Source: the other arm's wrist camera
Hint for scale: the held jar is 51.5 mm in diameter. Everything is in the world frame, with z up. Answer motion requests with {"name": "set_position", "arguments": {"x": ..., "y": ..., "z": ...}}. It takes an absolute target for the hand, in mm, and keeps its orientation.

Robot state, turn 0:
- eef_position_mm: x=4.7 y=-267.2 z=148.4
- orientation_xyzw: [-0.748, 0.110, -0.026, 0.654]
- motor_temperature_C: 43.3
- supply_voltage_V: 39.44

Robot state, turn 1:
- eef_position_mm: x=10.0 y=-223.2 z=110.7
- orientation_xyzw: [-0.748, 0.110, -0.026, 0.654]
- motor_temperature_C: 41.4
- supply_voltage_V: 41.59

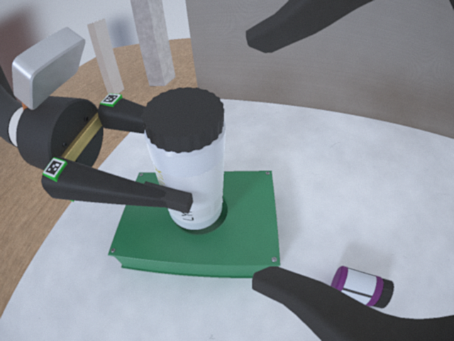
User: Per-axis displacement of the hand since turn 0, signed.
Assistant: x=5.3 y=44.0 z=-37.7
